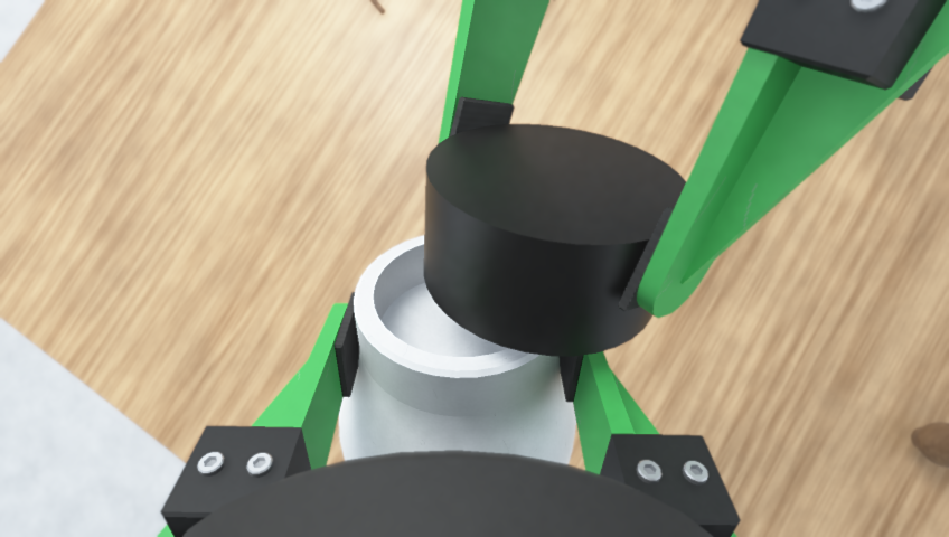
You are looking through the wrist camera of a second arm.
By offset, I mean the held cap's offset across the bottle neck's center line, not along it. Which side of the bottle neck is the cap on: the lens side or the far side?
the far side
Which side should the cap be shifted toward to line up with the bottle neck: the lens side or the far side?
the lens side
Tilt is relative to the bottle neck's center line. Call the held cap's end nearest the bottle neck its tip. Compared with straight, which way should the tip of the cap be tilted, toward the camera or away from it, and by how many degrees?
Away from the camera, 3°
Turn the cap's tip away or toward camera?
away
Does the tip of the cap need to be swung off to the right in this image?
Yes.
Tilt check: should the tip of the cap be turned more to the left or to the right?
right
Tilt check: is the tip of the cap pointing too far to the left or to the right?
left
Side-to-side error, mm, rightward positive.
18.7 mm
